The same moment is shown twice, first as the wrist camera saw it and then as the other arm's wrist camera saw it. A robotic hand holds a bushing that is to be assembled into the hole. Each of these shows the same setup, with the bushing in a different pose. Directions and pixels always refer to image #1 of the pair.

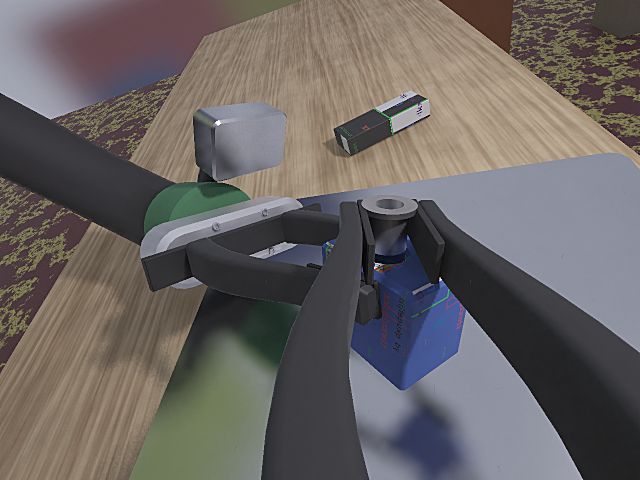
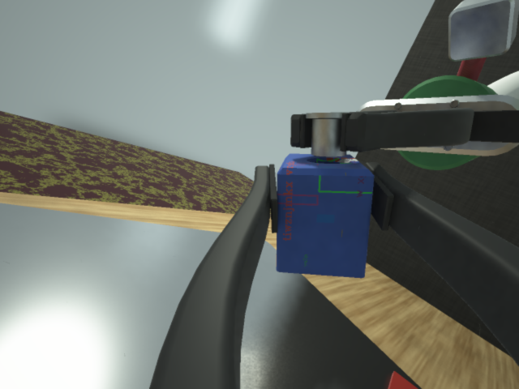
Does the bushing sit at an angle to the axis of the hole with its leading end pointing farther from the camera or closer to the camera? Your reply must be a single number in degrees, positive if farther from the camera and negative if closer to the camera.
0
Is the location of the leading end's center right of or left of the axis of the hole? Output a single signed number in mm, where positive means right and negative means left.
0.0
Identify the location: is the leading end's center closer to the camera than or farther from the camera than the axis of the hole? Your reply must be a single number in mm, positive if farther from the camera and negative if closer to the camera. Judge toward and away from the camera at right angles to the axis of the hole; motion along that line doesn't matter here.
0.0
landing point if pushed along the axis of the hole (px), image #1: [385, 252]
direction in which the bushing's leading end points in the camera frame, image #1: [0.02, 0.89, 0.45]

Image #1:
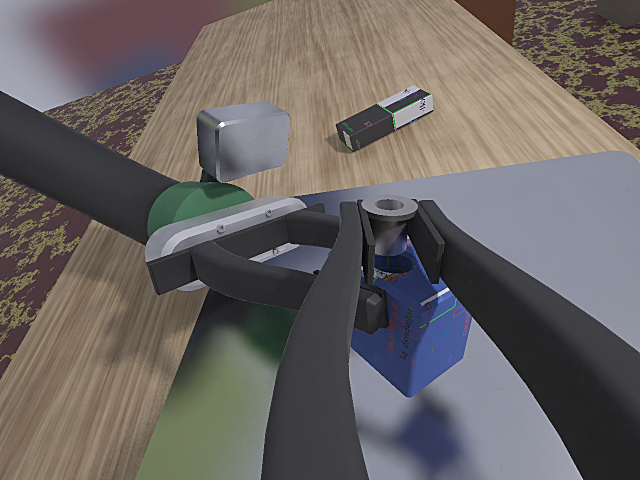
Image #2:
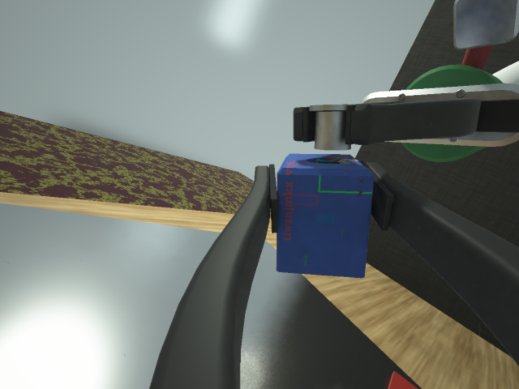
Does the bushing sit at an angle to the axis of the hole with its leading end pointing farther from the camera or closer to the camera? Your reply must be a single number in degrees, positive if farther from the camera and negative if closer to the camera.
0
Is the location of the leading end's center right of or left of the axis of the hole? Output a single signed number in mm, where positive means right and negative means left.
-2.8
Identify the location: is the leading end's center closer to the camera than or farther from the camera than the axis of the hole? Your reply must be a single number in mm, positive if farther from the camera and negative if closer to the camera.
0.9
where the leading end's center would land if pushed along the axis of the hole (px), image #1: [385, 258]
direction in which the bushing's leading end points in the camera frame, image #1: [0.03, 0.88, 0.47]
